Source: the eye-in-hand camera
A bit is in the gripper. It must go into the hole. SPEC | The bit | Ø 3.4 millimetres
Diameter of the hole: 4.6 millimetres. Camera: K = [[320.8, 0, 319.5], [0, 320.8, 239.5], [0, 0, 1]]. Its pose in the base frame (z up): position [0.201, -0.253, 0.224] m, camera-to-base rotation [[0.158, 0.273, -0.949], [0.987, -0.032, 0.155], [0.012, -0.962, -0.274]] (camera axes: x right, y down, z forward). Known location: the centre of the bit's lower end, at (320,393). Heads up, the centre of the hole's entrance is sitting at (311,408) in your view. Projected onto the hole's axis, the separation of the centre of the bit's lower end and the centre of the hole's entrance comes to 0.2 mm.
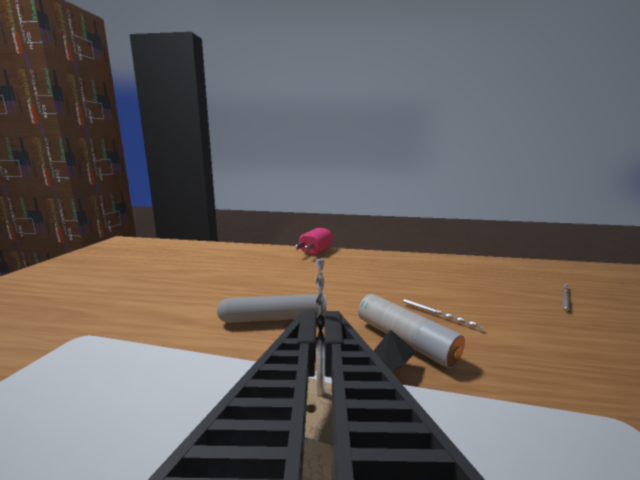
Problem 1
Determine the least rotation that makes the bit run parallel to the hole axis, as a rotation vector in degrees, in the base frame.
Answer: [-1, 0, 0]
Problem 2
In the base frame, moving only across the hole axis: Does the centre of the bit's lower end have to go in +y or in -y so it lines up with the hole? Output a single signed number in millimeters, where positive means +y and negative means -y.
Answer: -5
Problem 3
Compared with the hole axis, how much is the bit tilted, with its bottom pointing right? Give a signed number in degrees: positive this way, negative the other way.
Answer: +1
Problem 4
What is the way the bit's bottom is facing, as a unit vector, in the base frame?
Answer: [-0.01, 0.02, -1.00]
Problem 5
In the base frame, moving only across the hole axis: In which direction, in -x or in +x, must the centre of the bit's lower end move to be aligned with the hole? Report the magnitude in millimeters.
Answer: 8 mm +x
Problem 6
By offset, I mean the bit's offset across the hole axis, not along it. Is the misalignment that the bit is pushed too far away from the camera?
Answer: Yes
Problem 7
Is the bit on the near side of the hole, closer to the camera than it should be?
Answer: No
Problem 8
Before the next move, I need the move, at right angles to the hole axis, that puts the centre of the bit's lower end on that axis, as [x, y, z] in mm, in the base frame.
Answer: [7.5, -5.1, 0.0]
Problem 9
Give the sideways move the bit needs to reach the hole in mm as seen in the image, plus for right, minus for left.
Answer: -4 mm
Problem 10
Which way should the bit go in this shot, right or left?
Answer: It should go left.
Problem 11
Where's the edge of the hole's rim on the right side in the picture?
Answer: (316,408)
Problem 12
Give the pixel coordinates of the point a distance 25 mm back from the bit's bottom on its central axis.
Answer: (320,343)
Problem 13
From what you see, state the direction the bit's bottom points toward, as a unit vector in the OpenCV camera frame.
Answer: [0.01, 0.96, 0.28]
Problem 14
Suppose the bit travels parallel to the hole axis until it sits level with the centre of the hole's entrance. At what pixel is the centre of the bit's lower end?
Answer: (320,393)
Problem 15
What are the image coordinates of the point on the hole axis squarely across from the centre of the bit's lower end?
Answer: (311,407)
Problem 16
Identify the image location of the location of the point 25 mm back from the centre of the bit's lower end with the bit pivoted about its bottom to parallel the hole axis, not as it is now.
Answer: (321,342)
